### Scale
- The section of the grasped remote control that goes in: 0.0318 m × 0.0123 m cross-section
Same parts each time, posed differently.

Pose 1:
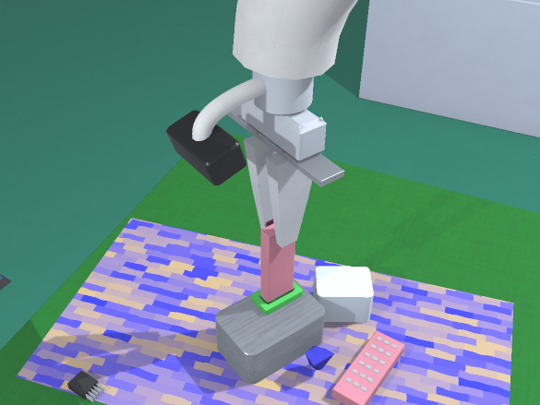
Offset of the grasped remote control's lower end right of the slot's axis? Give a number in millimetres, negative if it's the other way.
0.0

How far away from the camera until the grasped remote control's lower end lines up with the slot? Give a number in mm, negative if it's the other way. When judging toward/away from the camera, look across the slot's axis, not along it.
0.0
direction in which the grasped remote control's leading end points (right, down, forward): [0.01, 0.77, 0.64]

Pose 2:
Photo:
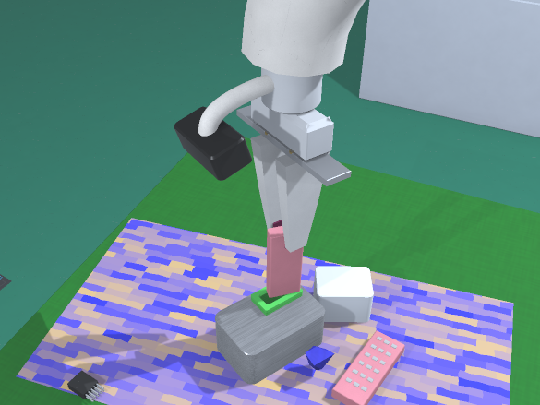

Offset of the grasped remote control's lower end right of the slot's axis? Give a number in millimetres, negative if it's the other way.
5.9

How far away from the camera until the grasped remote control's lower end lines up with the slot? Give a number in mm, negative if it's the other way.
-2.7
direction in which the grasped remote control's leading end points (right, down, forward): [0.01, 0.71, 0.70]
